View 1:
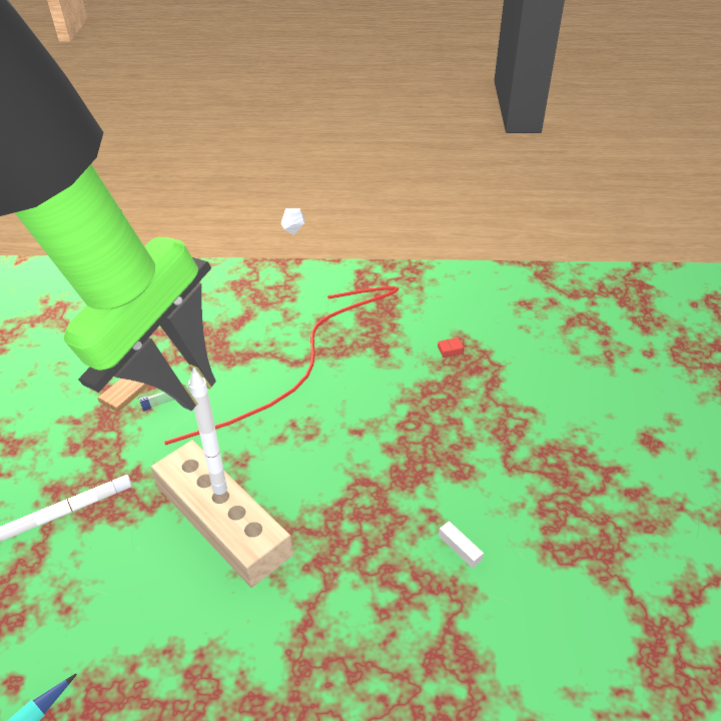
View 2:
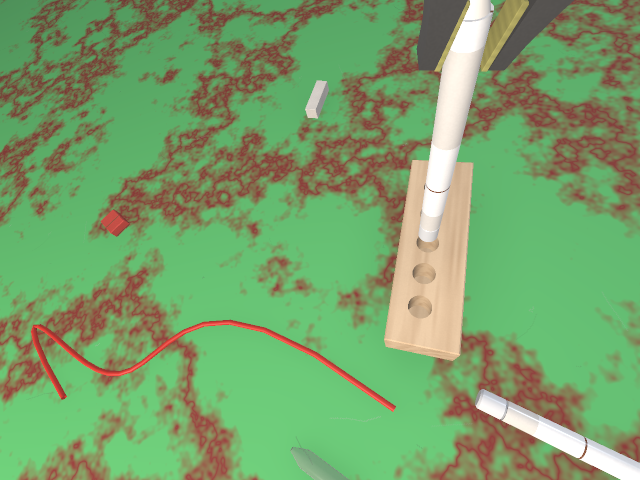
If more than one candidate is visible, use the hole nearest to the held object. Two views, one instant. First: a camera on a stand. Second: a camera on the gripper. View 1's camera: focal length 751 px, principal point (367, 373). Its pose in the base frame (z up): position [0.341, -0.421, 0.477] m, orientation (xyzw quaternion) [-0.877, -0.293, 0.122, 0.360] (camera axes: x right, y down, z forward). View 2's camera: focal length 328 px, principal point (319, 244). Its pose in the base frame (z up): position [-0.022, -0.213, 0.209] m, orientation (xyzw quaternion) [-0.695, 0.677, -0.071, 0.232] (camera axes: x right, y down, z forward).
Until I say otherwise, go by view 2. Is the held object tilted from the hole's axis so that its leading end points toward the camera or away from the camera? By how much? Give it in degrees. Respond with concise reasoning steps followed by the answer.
If it were straight, the held object would be seen about 27° from end-on
It's seen about 30° from end-on
Its top leans 30 - 27 = 3° away from the camera, so its leading end points toward the camera
So: Toward, 3°

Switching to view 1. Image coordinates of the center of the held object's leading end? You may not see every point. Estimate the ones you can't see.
(220, 489)

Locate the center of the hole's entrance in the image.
(220, 496)

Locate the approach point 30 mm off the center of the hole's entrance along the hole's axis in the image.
(214, 471)

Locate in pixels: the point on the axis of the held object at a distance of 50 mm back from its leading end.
(211, 447)

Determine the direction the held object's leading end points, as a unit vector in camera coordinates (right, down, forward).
[-0.03, 0.67, 0.74]

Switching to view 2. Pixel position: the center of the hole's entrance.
(427, 242)

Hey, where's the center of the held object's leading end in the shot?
(427, 234)

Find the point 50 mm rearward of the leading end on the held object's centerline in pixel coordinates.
(439, 177)

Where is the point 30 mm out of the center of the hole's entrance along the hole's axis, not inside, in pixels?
(432, 217)

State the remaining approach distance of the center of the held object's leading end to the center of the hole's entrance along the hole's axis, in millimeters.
8.9 mm

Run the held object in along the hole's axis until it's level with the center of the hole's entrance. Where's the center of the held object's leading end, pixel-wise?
(426, 241)

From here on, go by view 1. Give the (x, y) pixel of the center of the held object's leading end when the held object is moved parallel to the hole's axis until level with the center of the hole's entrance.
(221, 496)
